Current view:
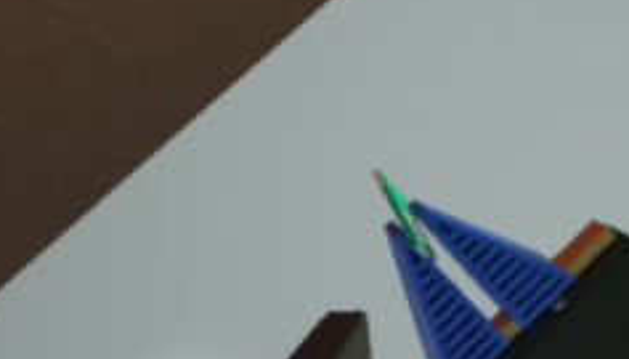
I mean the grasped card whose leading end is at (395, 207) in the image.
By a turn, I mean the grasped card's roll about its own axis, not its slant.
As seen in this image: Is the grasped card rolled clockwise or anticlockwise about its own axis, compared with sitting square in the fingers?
Clockwise

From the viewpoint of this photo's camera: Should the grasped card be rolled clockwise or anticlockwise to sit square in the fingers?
Anticlockwise

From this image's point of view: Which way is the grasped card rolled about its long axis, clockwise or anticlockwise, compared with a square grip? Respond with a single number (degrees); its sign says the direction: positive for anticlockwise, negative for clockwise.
-15

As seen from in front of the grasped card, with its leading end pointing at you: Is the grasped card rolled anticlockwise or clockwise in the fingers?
Clockwise
